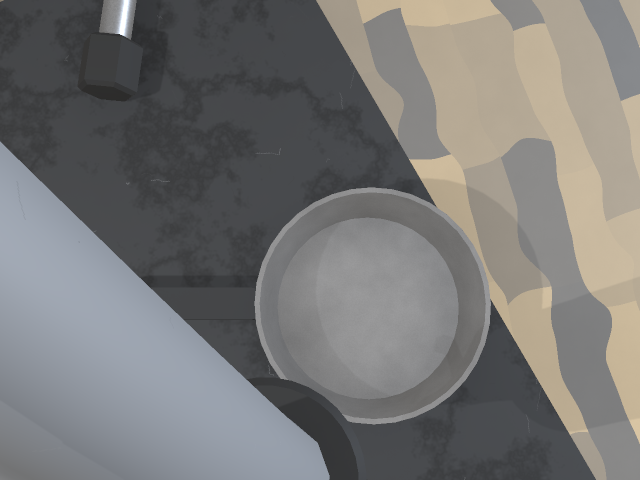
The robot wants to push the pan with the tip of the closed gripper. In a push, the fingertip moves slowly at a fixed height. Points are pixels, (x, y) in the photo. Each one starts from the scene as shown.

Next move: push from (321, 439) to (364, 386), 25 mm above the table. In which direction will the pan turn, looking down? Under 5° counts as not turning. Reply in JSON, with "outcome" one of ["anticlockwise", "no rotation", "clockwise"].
{"outcome": "anticlockwise"}

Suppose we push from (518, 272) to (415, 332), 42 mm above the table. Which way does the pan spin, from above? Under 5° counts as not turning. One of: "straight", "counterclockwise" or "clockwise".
clockwise

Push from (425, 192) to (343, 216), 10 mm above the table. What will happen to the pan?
It slides, and turns counterclockwise by about 20° (seen from above).

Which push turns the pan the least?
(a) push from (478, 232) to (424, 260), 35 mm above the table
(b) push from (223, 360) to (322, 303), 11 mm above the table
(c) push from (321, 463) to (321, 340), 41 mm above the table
(a)

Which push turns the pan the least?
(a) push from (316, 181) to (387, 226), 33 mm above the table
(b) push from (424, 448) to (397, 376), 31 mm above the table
(b)
